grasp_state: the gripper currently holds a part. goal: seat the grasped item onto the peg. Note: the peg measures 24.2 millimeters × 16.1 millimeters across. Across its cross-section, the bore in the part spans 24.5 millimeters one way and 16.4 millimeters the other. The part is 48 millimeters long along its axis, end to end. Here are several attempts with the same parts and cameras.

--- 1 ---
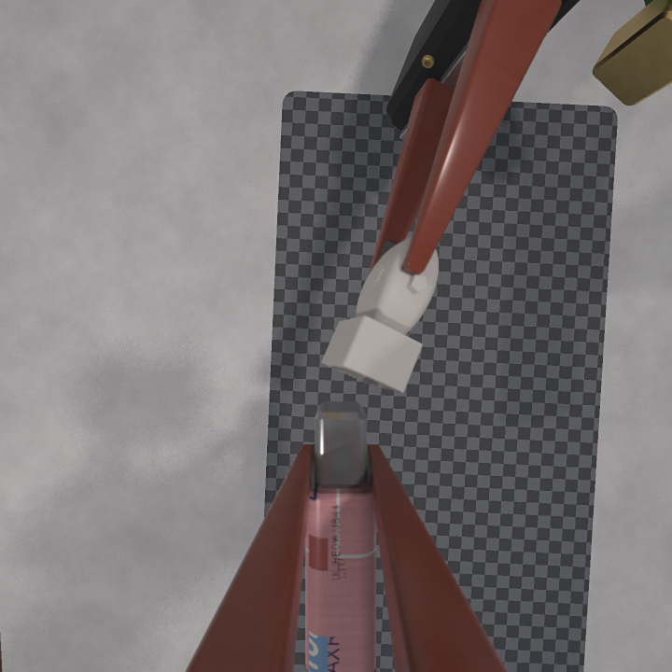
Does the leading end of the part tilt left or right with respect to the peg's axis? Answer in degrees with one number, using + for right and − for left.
-23.0
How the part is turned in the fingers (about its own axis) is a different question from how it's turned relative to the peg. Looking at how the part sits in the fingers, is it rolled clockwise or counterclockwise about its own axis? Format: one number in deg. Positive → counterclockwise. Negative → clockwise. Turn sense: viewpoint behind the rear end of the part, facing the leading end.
1.9
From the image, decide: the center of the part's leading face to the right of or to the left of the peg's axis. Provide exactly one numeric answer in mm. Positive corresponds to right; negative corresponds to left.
6.1
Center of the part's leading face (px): [358, 376]

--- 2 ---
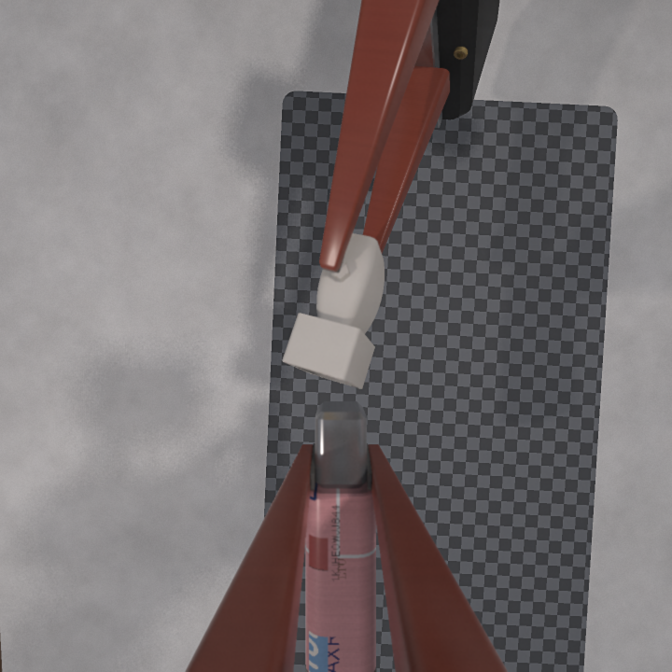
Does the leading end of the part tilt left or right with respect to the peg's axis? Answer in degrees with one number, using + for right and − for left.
-17.8
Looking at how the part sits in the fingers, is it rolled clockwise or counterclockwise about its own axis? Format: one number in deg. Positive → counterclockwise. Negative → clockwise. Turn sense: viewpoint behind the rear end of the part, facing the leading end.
-1.2
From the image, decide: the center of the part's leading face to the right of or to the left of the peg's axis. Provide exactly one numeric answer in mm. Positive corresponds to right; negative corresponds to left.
-5.4
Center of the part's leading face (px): [324, 376]

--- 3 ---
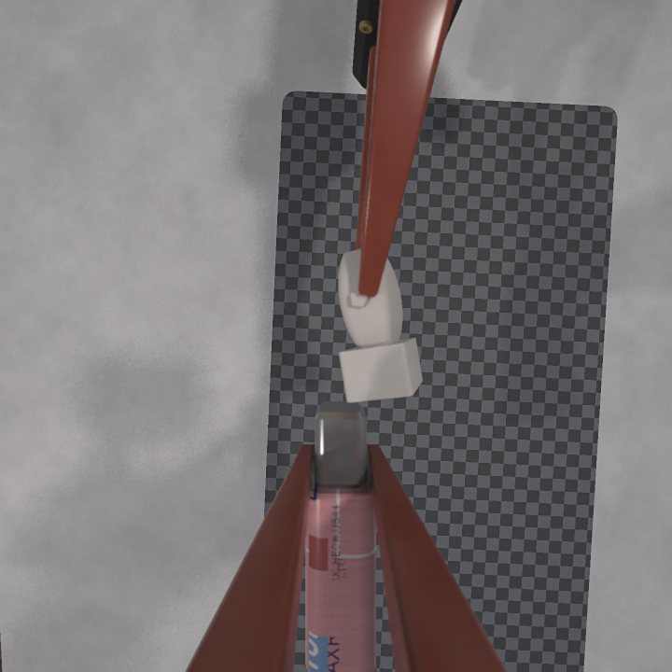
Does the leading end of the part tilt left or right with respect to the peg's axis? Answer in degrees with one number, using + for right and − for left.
9.3
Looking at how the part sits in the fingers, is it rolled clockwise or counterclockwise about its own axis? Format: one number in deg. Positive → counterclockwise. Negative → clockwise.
-17.3
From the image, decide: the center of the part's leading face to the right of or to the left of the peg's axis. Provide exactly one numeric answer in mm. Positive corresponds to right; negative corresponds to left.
15.9
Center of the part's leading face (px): [387, 391]

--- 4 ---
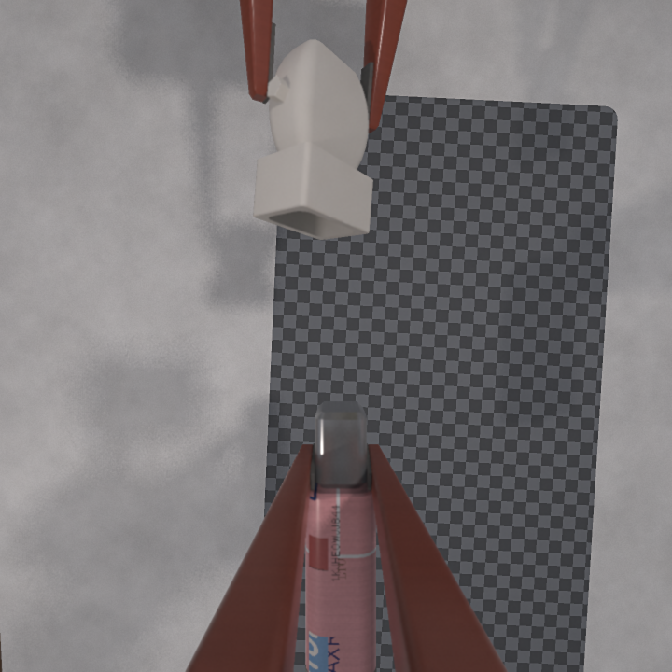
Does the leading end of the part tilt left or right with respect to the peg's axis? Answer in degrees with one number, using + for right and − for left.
-4.4
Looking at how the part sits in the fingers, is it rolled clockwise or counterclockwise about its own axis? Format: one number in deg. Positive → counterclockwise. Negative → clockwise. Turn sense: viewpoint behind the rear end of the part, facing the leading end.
20.8
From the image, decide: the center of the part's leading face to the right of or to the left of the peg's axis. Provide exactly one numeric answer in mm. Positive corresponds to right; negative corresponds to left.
-8.7
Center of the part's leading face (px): [313, 225]

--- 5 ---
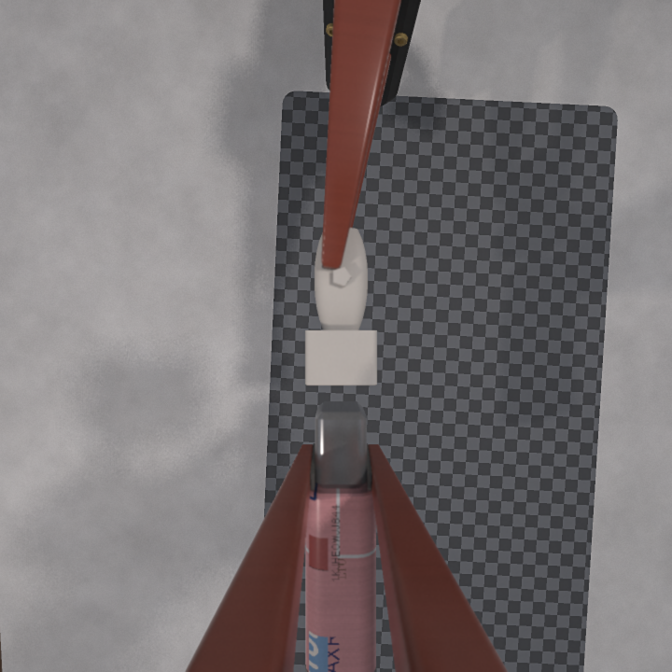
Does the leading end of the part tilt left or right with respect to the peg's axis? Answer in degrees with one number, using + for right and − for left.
0.0
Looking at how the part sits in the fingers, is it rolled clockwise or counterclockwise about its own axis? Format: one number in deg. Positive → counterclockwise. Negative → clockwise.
0.0
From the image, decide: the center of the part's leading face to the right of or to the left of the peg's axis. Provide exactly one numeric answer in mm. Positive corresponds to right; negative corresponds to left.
0.0
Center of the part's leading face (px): [340, 380]

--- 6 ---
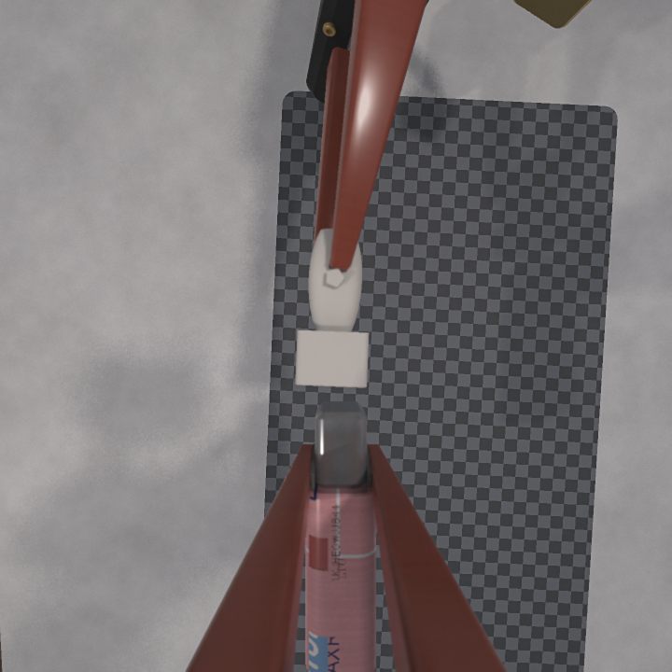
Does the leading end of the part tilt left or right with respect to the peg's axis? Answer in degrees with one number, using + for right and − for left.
-2.2
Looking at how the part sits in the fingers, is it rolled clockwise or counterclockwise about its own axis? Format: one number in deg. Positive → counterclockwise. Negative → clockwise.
-13.0
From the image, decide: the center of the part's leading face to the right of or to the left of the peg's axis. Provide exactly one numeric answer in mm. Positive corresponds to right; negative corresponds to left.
-2.8
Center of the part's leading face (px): [332, 380]

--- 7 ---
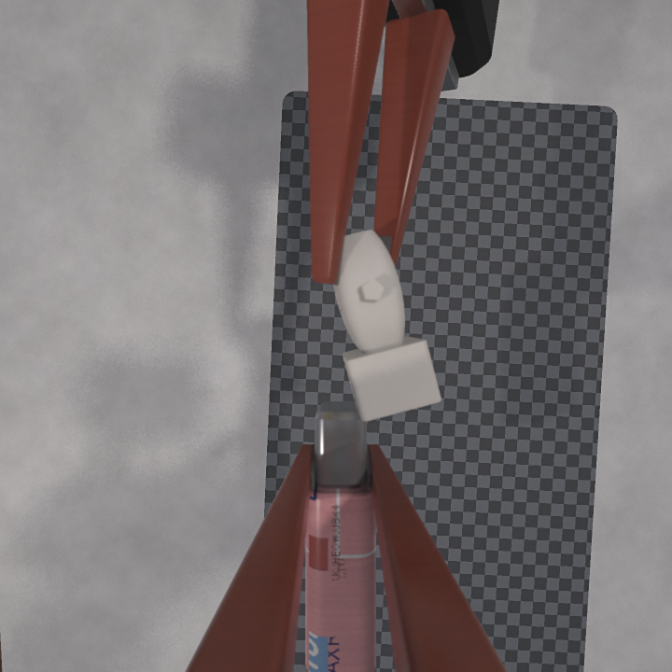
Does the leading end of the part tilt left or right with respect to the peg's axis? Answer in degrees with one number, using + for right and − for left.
14.5
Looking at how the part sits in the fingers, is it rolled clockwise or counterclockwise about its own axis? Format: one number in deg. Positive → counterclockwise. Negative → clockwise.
28.0
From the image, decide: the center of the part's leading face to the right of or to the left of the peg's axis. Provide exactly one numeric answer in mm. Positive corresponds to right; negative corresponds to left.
16.4
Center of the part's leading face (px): [393, 401]

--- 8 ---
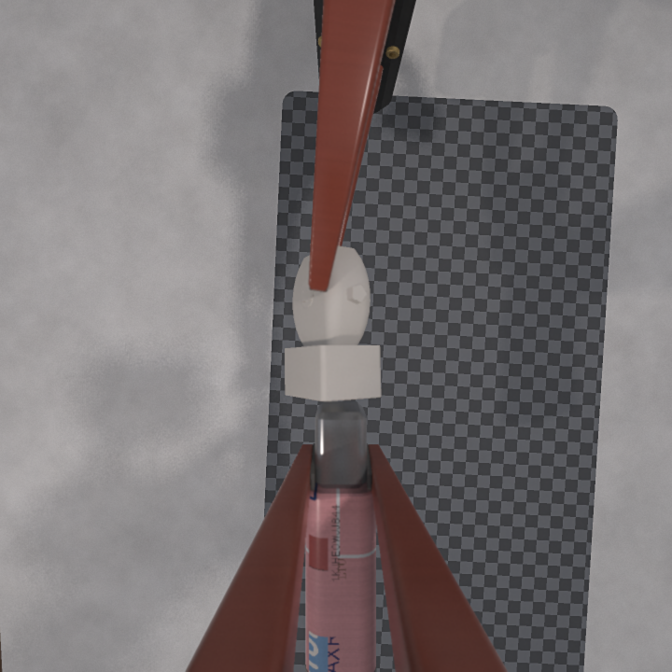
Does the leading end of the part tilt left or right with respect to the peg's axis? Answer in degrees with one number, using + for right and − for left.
0.9
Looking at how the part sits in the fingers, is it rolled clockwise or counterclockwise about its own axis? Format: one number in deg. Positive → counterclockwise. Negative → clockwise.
29.7
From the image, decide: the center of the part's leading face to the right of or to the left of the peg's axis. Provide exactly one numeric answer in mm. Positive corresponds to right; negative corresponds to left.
-3.4
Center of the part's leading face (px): [330, 396]
